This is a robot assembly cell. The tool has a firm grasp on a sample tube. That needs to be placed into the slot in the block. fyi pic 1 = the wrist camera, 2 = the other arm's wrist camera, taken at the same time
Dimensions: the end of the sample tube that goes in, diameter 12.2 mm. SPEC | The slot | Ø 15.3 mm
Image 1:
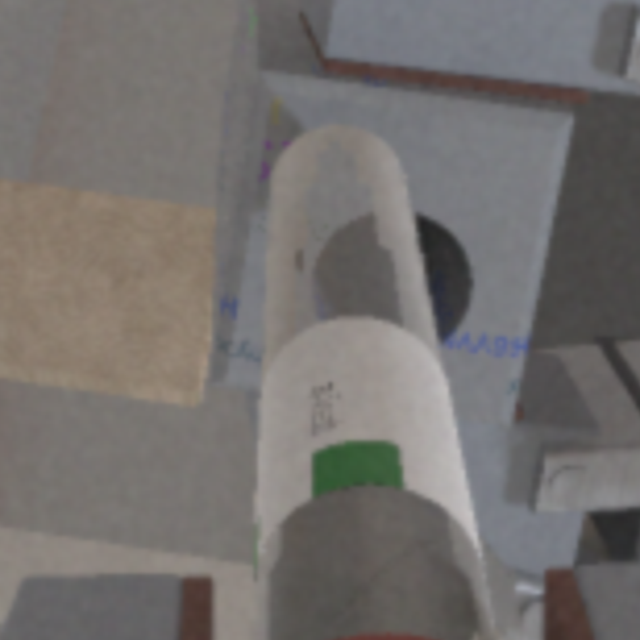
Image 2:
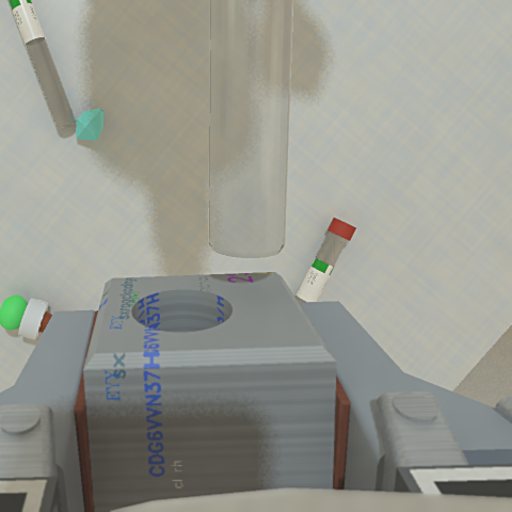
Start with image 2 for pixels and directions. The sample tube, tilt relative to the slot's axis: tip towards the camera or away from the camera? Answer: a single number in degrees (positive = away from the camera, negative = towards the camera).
-1.9
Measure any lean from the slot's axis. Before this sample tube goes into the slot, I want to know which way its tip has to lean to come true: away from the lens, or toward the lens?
Away from the lens
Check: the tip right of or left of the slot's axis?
Right
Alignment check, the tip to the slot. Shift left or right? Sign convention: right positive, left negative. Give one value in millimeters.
-10.2
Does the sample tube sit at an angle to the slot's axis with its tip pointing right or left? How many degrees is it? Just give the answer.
1.7 degrees left
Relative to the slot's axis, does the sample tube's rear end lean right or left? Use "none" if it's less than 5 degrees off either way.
none
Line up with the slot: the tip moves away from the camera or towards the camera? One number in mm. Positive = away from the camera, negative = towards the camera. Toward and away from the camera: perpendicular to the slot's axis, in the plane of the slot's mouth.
-8.3
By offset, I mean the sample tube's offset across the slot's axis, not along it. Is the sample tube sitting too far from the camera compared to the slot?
Yes
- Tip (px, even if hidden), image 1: (337, 188)
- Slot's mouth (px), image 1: (392, 286)
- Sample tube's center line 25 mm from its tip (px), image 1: (344, 275)
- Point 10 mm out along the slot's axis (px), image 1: (400, 325)
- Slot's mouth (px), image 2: (181, 308)
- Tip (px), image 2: (245, 248)
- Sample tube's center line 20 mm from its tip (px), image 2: (248, 123)
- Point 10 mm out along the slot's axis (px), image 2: (179, 245)
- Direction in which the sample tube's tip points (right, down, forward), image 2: [0.01, 0.98, 0.18]
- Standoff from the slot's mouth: 6.9 mm
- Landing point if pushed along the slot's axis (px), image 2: (246, 287)
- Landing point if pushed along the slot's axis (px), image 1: (334, 165)
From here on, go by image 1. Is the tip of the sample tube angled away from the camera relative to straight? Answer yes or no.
yes
